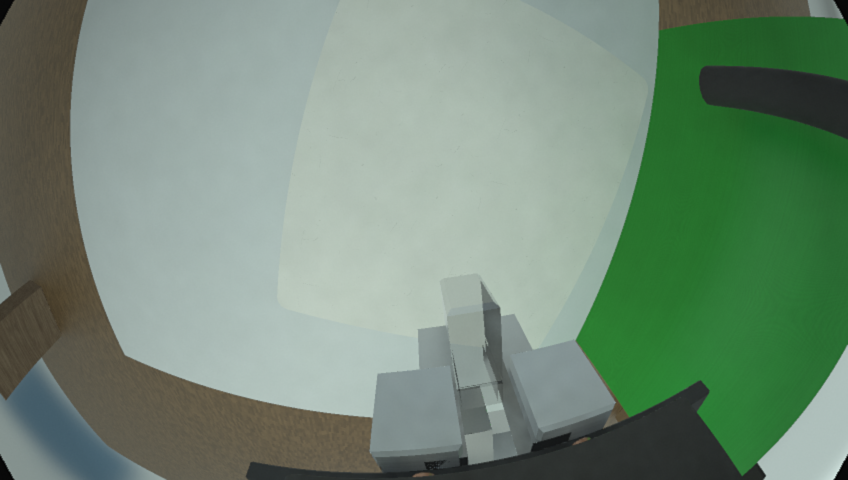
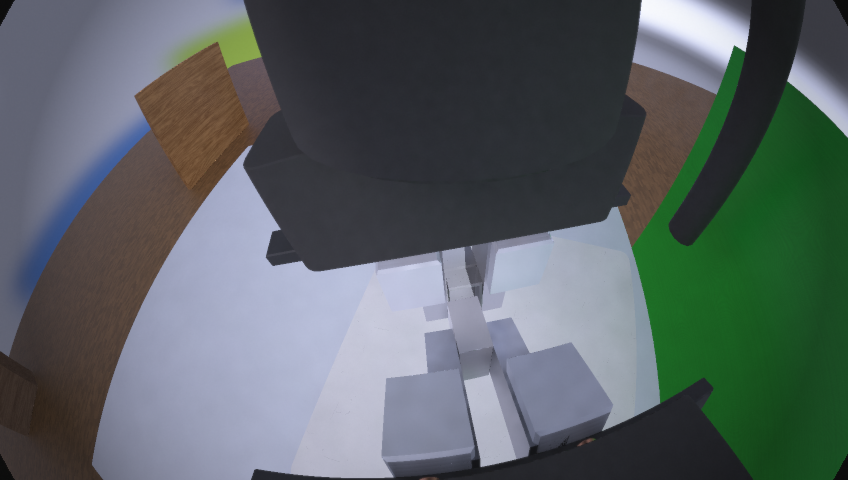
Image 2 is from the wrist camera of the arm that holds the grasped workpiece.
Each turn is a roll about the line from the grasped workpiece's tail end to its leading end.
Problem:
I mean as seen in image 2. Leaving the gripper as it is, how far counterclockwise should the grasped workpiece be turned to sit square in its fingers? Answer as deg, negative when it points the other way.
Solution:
0
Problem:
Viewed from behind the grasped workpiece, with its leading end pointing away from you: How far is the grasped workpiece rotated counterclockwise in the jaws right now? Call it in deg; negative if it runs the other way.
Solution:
0
